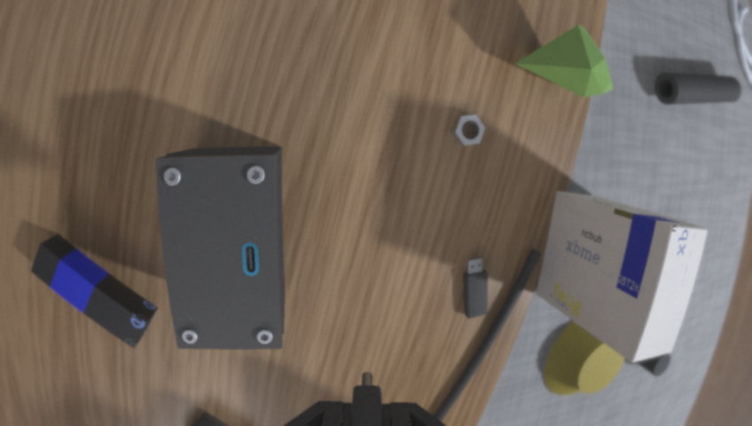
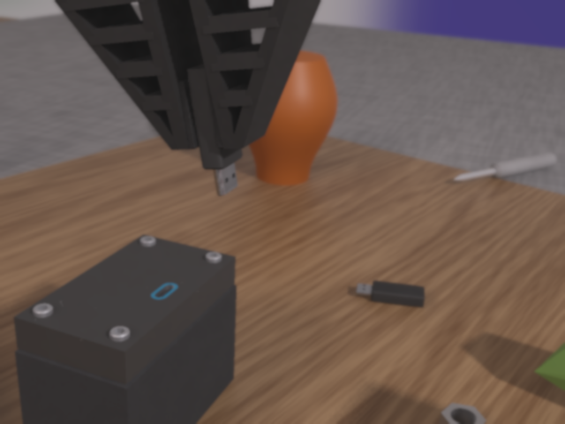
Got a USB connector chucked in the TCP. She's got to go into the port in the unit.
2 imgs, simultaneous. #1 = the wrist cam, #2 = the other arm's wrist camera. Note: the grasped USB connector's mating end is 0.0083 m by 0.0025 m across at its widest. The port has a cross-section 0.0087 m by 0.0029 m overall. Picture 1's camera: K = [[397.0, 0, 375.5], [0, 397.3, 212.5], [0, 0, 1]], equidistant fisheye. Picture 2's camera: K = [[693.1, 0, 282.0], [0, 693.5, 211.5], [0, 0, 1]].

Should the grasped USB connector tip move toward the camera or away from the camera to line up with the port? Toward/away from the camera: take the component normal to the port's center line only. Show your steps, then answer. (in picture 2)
Picture 2: tip at (227, 190), port at (164, 291)
Picture 1: tip at (367, 385), port at (250, 259)
Let g be the gap along the axis, d the offset away from picture 2's camera, and s the offset to the right in picture 2
s ≈ 16.8 mm
In picture 2 it looks 23.7 mm out along the axis: 0.87 g + 0.48 d - 0.02 s = 23.7
In picture 1 it looks 20.0 mm out along the axis: 0.34 g - 0.6 d - 0.72 s = 20.0
Solving: g = 43.5 mm, d = -28.8 mm
Answer: away
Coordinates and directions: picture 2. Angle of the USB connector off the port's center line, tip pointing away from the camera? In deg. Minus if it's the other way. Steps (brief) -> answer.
Tip at (227, 190)
10 mm back along its center line: (221, 151)
If it were straight, that would be at (228, 151)
The difference has a component of 1.1 px away from the camera
At about 1.29 px/mm, that's 1.1 / 1.29 = 0.9 mm
Its tail end leans asin(0.9 / 10) = 5° that way, so its tip points toward the camera
Answer: -5
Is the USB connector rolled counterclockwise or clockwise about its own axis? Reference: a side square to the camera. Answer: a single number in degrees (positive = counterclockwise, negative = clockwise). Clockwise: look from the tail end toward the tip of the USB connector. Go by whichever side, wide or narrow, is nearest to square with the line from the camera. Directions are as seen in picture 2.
-30
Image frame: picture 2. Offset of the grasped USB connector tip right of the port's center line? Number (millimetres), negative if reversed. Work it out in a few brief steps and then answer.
Tip at (227, 190), port at (164, 291)
Gap along the axis ≈ 43.5 mm
Pushed straight in, it lands at (224, 343)
Its miss has a component of 59.4 px right
Scale that way ≈ 3.54 px/mm
Offset = 59.4 / 3.54 = 16.8 mm
Answer: 16.8
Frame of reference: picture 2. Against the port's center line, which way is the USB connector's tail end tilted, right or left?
left
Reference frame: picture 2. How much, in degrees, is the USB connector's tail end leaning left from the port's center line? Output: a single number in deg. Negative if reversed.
10
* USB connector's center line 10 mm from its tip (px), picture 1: (366, 413)
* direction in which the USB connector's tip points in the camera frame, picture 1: [-0.01, -0.22, 0.98]
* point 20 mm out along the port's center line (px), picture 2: (163, 230)
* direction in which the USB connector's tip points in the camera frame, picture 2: [0.12, 0.94, 0.32]
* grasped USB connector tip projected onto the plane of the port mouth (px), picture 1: (343, 306)
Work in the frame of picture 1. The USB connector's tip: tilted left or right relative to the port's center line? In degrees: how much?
11° right
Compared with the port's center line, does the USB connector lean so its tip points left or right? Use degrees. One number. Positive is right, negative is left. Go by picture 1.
11
